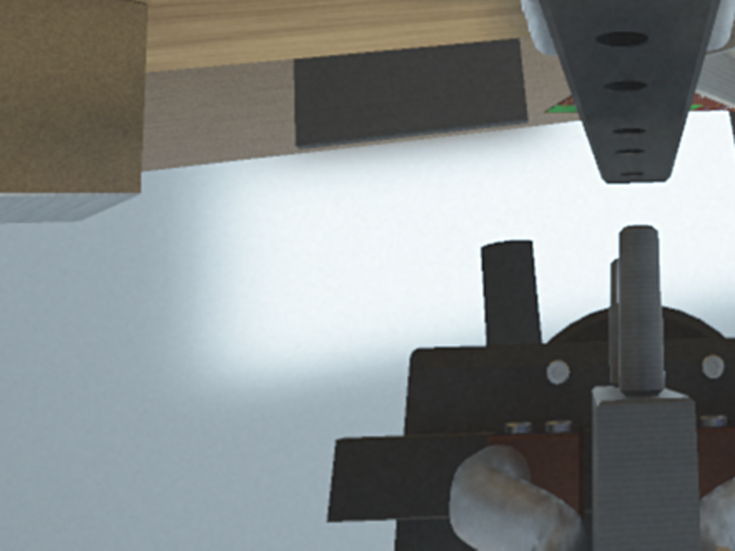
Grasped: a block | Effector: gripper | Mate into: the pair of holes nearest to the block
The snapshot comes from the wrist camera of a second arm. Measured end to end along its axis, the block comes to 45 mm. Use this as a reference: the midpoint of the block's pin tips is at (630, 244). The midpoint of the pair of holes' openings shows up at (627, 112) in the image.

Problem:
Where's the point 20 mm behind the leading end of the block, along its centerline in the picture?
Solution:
(634, 433)
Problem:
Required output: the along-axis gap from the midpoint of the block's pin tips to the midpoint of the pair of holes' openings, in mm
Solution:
18 mm
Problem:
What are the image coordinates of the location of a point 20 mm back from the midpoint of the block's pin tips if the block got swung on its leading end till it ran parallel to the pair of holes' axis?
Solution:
(636, 431)
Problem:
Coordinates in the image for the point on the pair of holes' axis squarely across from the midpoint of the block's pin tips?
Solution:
(631, 248)
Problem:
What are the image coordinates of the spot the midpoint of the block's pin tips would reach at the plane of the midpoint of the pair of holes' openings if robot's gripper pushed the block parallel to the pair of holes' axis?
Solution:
(626, 96)
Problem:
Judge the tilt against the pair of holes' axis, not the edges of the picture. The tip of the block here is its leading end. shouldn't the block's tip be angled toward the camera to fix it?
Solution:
yes
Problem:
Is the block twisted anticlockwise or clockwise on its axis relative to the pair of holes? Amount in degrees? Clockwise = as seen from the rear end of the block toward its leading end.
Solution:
Clockwise, 4°
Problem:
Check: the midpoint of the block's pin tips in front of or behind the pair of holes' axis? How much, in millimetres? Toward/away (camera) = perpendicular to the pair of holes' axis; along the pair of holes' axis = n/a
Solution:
In front, 9 mm
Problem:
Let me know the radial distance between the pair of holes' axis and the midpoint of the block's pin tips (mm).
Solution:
9 mm
